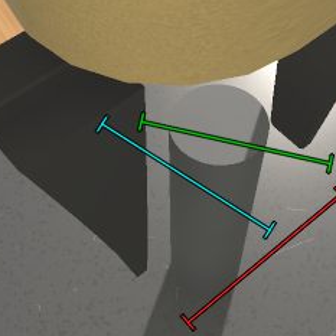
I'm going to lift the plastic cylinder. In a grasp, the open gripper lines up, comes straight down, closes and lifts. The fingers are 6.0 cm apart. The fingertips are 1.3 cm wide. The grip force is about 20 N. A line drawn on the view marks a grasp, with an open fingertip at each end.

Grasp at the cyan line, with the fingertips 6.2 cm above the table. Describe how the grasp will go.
It's held firmly, and lifts cleanly.
